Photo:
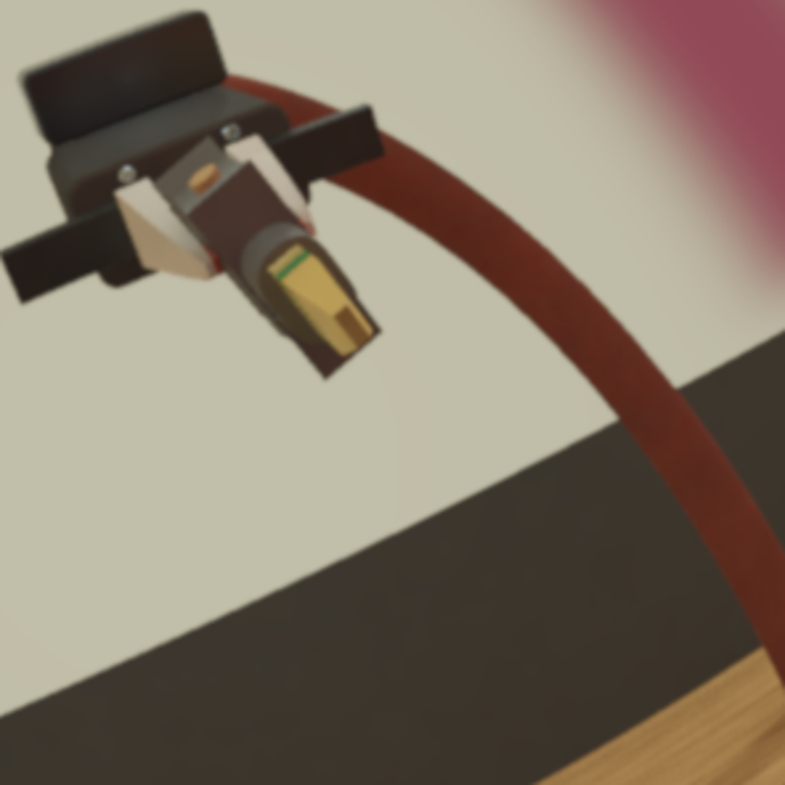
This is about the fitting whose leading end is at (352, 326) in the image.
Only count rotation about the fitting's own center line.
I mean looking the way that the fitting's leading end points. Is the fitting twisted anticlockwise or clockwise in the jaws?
Clockwise
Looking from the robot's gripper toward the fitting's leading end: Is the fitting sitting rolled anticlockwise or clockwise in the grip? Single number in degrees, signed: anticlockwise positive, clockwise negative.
-20
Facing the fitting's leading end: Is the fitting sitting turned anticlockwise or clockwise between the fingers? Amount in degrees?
Anticlockwise, 20°
